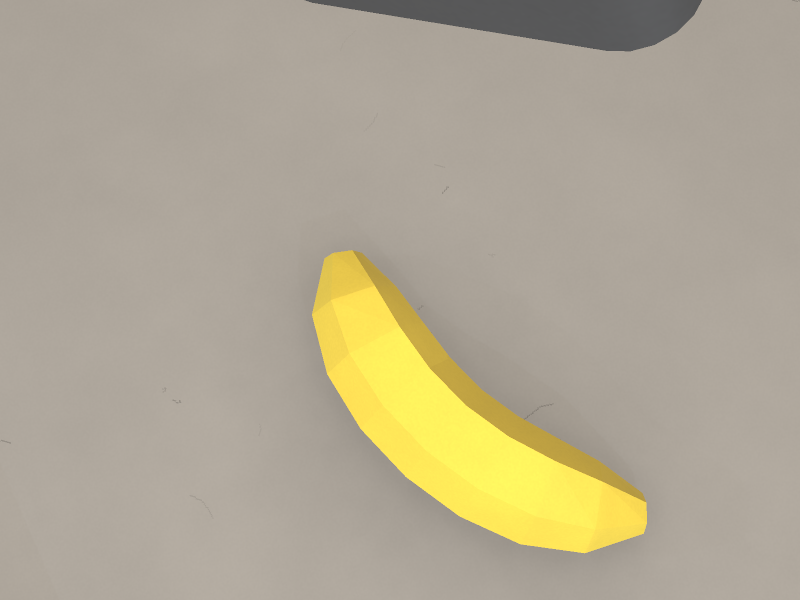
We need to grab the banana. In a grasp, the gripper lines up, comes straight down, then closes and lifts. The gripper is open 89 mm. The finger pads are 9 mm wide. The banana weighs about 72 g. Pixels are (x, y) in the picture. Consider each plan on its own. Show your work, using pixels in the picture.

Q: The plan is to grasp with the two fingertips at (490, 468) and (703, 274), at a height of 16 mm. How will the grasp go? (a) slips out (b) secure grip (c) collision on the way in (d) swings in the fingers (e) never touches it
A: Way in: a finger hits the banana at (472, 467).
Answer: c

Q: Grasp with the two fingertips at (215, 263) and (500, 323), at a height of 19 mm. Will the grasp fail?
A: Way in: clear.
The fingers overlap it by 7 mm from their tips.
They meet a corner or a slope.
That's too steep for friction to hold.
Answer: Yes.
